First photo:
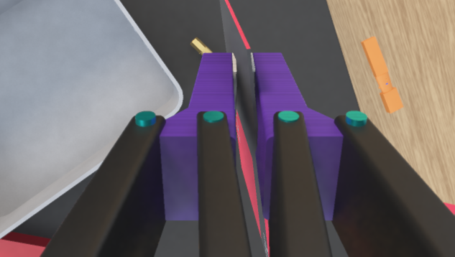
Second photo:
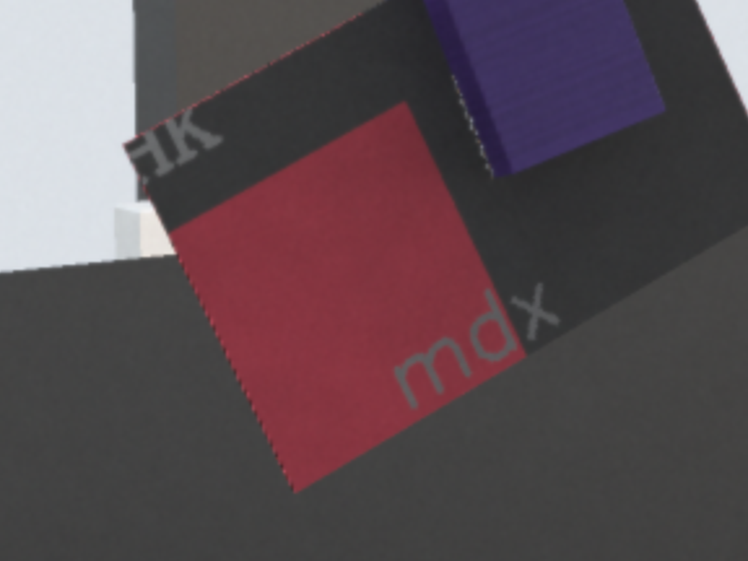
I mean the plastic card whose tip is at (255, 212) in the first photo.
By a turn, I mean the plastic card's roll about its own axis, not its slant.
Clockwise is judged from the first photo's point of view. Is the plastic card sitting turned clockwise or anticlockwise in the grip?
Anticlockwise
